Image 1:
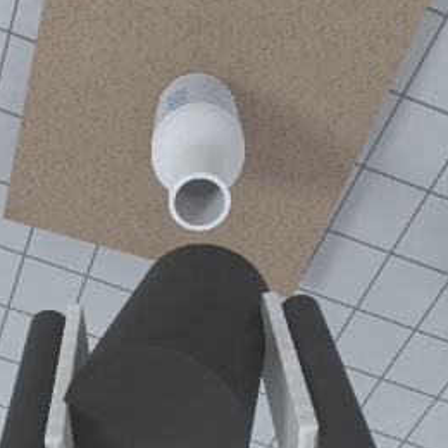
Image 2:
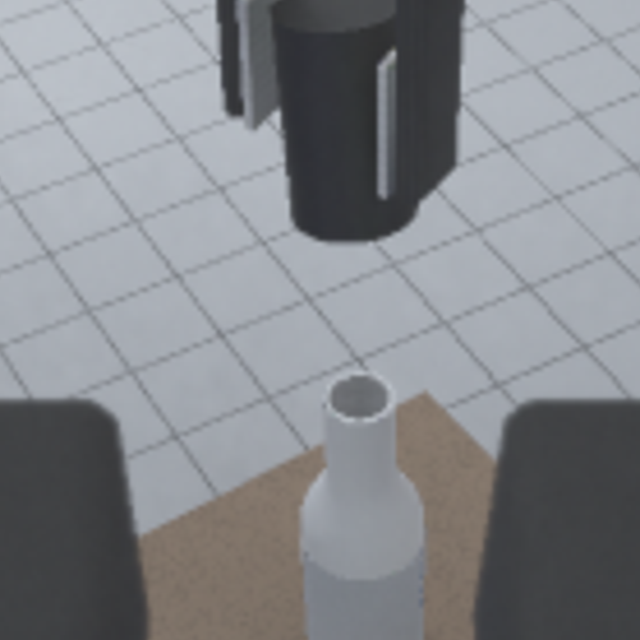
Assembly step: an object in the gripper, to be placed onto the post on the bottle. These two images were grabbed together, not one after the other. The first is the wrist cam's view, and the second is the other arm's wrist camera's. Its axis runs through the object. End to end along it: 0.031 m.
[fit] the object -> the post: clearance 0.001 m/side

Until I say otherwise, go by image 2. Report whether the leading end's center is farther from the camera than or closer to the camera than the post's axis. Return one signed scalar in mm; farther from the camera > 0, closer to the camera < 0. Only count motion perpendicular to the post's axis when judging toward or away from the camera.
0
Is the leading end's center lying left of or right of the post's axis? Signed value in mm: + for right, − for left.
0
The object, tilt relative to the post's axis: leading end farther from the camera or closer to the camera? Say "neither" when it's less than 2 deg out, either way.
Closer
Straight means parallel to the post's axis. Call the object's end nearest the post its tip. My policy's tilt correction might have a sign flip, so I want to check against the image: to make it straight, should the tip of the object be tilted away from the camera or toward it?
The tip should be tilted away from the camera.
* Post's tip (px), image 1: (199, 202)
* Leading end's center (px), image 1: (204, 307)
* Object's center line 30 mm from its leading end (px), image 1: (154, 425)
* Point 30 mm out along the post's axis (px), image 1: (202, 280)
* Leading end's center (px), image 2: (354, 213)
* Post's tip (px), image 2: (359, 396)
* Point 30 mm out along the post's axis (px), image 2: (355, 250)
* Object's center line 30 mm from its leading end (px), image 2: (337, 12)
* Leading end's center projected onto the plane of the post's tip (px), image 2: (359, 398)
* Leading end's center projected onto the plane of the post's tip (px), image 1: (200, 203)
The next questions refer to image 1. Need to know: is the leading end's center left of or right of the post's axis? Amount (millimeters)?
0 mm
